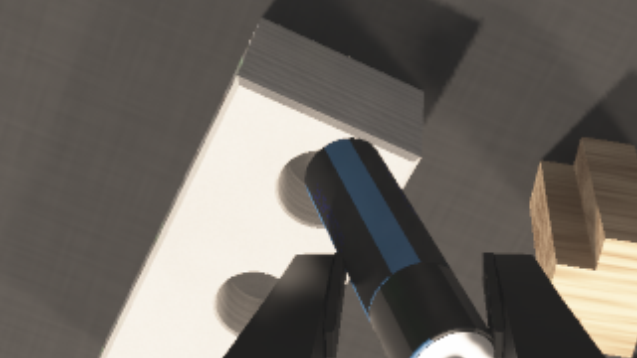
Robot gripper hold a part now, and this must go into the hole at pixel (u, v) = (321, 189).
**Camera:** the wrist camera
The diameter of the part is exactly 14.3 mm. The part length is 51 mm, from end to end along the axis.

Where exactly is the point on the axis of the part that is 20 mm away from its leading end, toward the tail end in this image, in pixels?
[379, 238]
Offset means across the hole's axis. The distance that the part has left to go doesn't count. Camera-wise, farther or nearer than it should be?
Nearer
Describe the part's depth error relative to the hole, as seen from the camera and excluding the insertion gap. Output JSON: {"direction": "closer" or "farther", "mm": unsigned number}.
{"direction": "closer", "mm": 13.4}
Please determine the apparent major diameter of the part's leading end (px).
81 px
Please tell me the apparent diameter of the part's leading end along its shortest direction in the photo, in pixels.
63 px
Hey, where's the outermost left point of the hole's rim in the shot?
[277, 182]
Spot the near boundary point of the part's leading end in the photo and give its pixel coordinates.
[349, 136]
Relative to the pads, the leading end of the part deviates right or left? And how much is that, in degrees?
Left, 21°
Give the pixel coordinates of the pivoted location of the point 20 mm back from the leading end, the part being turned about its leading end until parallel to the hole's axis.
[331, 239]
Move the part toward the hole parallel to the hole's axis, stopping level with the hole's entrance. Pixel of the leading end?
[349, 134]
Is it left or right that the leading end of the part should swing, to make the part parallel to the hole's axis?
Right
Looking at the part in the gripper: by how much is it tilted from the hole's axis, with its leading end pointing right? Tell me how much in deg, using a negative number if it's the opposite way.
-23
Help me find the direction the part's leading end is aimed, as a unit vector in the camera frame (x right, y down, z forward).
[-0.36, -0.40, 0.84]
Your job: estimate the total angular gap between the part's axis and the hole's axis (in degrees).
23°
